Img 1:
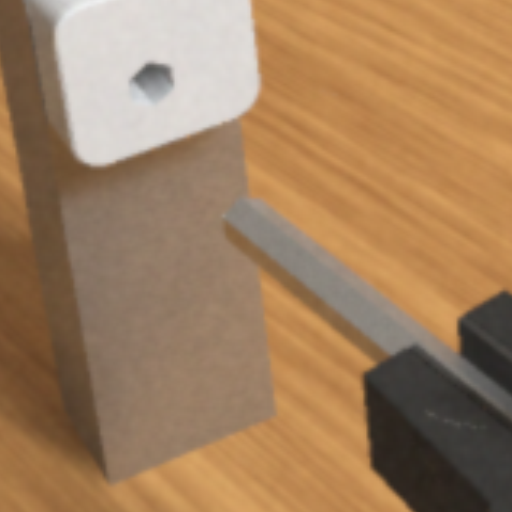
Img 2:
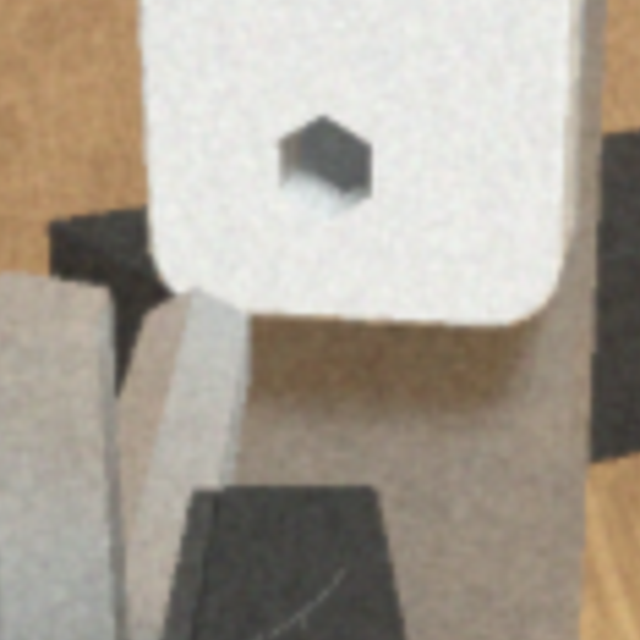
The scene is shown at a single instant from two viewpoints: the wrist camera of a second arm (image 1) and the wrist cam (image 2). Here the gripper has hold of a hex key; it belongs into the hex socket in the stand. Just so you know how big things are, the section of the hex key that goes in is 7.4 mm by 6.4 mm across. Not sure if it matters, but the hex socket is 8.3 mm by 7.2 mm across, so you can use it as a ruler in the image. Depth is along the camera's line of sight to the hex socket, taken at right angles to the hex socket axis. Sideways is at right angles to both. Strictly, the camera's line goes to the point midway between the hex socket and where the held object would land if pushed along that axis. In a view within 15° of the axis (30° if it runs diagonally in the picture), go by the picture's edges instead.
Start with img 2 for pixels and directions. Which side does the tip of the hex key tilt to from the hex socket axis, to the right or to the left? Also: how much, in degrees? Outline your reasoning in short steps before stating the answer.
Tip at (199, 340)
30 mm back along its center line: (153, 531)
If it were straight, that would be at (57, 525)
The difference has a component of 94.3 px to the right
At about 19.04 px/mm, that's 94.3 / 19.04 = 5.0 mm
Its rear end leans asin(5.0 / 30) = 10° that way, so its tip points to the left
=> 10° left
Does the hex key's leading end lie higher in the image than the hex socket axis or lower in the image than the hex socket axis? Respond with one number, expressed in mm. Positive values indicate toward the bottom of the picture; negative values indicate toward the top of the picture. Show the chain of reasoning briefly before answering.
Tip at (199, 340), hex socket at (324, 168)
Gap along the axis ≈ 34.3 mm
Pushed straight in, it lands at (306, 199)
Its miss has a component of 31.6 px toward the bottom of the picture
Scale that way ≈ 13.06 px/mm
Offset = 31.6 / 13.06 = 2.4 mm
=> 2.4
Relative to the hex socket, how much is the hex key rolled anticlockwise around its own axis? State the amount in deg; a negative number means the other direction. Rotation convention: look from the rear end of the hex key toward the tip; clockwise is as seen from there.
0
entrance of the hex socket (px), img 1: (151, 84)
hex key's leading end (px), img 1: (241, 216)
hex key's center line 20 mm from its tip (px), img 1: (327, 287)
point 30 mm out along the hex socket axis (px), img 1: (235, 183)
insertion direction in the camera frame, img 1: [-0.43, -0.35, 0.83]
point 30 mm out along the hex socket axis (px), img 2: (235, 284)
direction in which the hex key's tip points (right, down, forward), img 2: [0.00, -0.44, 0.90]
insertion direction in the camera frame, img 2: [0.17, -0.43, 0.89]
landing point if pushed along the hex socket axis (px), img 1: (145, 100)
